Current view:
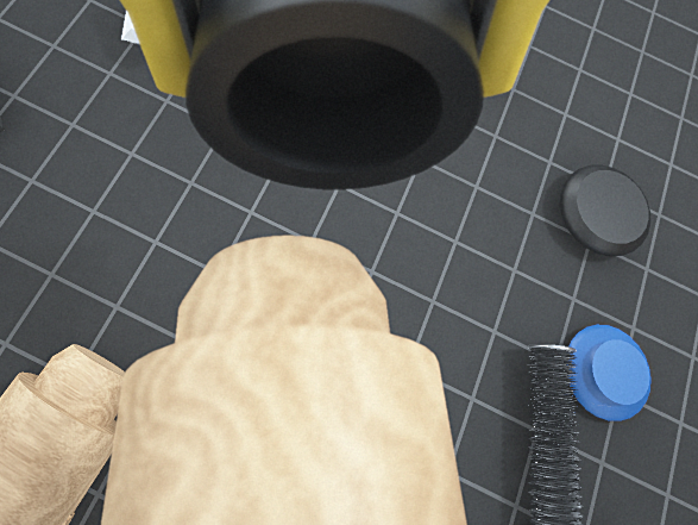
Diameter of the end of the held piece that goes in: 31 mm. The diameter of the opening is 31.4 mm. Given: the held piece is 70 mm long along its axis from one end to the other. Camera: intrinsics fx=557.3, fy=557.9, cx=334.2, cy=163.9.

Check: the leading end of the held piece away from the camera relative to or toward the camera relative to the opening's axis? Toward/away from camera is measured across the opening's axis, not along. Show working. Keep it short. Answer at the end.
Tip at [283, 273], opening at [334, 115]
Gap along the axis ≈ 16.8 mm
Pushed straight in, it lands at [288, 182]
Its miss has a component of 67.9 px away from the camera
Scale that way ≈ 3.53 px/mm
Offset = 67.9 / 3.53 = 19.2 mm
Answer: away
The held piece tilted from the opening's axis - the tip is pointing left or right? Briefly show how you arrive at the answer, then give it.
Tip at [283, 273]
30 mm back along its center line: [286, 491]
If it were straight, that would be at [271, 493]
The difference has a component of 15.6 px right
At about 7.86 px/mm, that's 15.6 / 7.86 = 2.0 mm
Its rear end leans asin(2.0 / 30) = 4° that way, so its tip points left
Answer: left
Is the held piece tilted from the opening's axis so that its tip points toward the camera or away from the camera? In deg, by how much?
away, 3 degrees
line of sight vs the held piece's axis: 65 degrees
